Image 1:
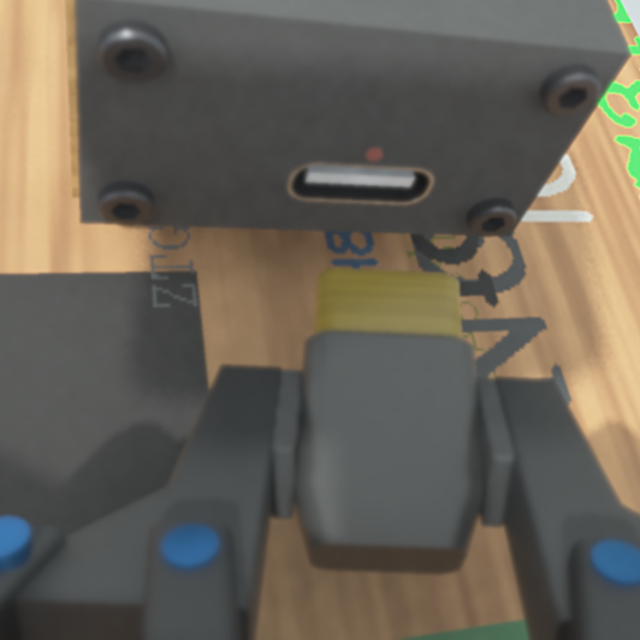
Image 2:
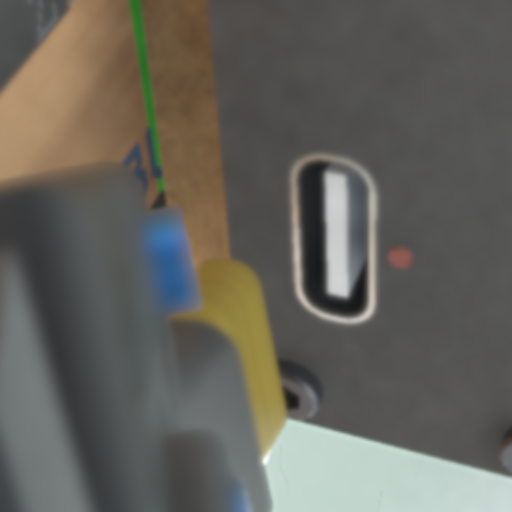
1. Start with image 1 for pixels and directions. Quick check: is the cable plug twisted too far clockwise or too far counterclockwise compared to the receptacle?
counterclockwise

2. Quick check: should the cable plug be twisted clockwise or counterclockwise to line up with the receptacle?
clockwise

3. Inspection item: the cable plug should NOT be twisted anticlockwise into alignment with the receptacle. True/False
True

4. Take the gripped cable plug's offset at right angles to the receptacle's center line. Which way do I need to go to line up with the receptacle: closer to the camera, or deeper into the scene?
Closer to the camera.

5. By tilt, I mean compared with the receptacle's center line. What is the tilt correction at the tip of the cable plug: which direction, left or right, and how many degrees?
Left, 9°

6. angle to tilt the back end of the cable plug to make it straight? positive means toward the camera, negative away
-4°

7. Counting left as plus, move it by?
0.8 mm

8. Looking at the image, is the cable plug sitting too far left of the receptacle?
No
